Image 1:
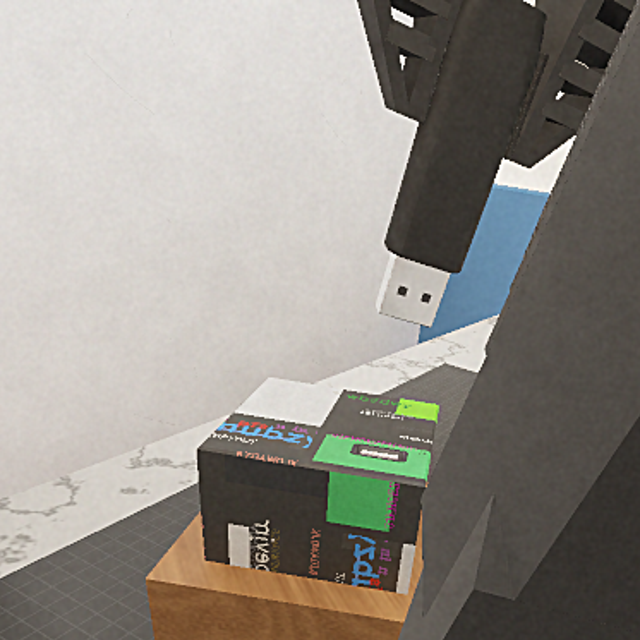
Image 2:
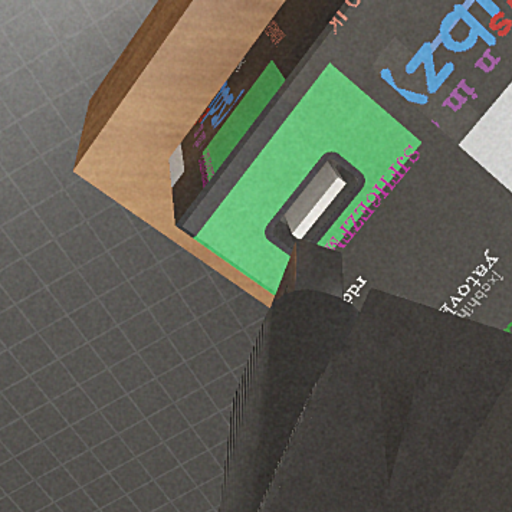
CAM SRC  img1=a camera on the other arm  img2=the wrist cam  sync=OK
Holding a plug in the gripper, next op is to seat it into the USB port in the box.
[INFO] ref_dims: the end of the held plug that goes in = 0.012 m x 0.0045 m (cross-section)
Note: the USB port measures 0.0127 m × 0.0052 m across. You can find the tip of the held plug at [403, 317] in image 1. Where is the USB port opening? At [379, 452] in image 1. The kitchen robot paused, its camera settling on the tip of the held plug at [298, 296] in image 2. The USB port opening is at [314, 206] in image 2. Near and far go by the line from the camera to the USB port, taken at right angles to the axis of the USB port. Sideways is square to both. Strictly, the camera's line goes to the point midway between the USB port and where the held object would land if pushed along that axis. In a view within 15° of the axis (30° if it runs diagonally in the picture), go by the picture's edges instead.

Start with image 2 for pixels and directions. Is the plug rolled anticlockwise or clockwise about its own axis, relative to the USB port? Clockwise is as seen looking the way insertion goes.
Anticlockwise
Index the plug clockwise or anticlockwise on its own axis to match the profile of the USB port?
Clockwise
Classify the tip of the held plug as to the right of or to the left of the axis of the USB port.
Left
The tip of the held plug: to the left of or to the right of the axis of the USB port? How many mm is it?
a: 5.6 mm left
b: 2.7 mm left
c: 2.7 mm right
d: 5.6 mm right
a
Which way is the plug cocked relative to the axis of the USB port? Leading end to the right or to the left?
Right
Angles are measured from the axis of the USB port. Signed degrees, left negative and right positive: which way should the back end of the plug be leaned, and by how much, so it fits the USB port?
+11°
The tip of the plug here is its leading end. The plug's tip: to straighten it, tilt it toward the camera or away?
Away, by 4°.
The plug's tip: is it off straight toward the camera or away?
Toward, by 4°.
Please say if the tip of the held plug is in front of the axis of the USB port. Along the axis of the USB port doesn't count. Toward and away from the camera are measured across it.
Yes
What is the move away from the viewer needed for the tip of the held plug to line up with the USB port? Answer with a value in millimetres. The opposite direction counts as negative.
5.3
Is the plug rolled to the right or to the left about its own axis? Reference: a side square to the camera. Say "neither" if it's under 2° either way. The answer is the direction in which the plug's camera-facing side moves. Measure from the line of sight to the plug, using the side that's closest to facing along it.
Right
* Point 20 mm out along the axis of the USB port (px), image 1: [388, 377]
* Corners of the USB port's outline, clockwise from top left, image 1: [357, 444], [404, 452], [402, 461], [353, 452]
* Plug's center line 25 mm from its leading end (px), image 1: [445, 190]
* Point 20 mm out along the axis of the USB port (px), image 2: [342, 260]
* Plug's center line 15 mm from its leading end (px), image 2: [296, 388]
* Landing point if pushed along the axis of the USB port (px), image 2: [259, 188]
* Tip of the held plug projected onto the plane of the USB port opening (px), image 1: [385, 467]
